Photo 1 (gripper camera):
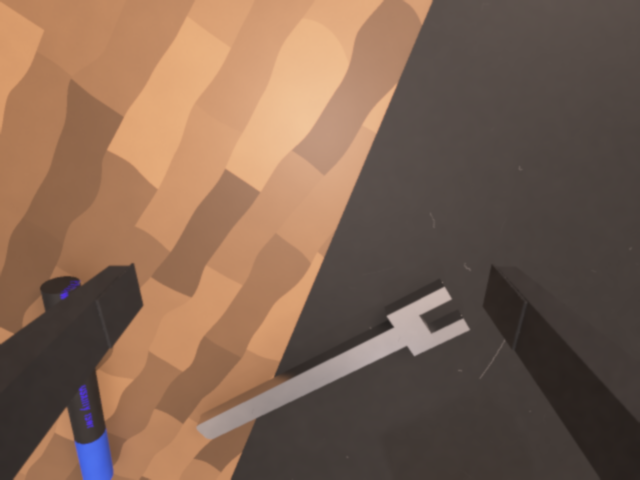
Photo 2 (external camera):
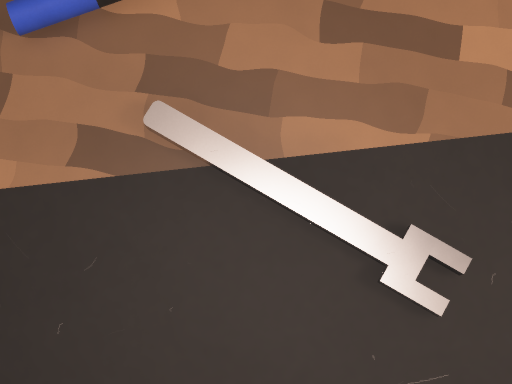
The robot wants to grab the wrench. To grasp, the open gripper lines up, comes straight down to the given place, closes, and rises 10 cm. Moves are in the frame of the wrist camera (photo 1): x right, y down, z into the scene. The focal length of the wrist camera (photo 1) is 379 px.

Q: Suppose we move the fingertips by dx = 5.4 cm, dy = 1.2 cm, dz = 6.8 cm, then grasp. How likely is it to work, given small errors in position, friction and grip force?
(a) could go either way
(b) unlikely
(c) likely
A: a

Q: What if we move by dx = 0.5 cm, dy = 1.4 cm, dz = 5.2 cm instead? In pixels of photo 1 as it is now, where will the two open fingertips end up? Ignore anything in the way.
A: (207, 303) and (445, 303)

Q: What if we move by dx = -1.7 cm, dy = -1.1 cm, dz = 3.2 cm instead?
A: (135, 244) and (405, 245)
